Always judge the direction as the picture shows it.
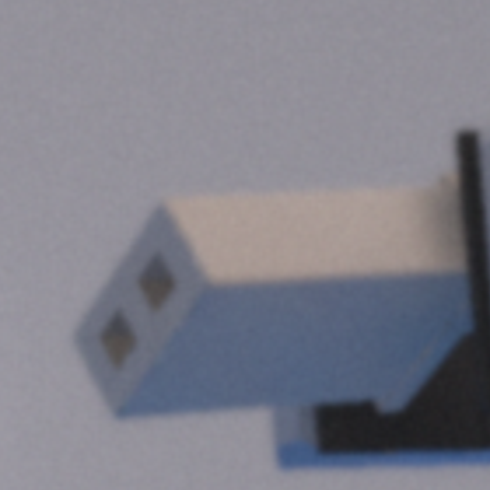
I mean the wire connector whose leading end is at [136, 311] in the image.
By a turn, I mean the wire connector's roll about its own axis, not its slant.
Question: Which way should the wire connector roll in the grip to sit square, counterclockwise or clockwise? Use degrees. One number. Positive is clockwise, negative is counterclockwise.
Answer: 29
